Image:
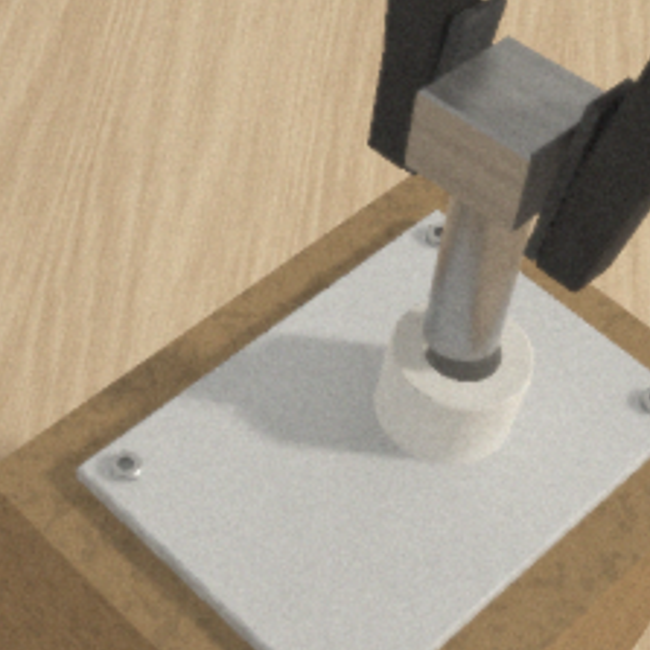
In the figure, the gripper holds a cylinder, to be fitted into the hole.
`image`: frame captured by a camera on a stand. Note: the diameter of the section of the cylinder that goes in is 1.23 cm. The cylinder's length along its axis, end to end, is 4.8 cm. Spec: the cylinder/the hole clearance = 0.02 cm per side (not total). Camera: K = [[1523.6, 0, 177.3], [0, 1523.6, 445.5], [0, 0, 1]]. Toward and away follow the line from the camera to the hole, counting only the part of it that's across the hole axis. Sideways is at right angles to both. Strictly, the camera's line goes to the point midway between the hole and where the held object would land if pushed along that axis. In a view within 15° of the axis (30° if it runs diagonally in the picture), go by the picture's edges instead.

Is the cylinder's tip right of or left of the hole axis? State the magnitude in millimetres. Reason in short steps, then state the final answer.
Bottom at [459, 339], hole at [462, 350]
Gap along the axis ≈ 1.7 mm
Pushed straight in, it lands at [457, 346]
Its miss has a component of 6.1 px left
Scale that way ≈ 6.36 px/mm
Offset = 6.1 / 6.36 = 1.0 mm
Final answer: 1.0 mm left
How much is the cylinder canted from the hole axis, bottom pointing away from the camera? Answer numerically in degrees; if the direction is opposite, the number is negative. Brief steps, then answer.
If it were straight, the cylinder would be seen about 41° from end-on
It's seen about 45° from end-on
Its top leans 45 - 41 = 4° away from the camera, so its bottom points toward the camera
Final answer: -4
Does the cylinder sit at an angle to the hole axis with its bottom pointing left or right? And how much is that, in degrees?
4° right
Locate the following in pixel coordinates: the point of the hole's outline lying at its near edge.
[452, 379]
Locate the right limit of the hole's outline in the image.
[501, 362]
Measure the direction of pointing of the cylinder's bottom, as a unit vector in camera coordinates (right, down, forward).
[-0.02, 0.64, 0.77]
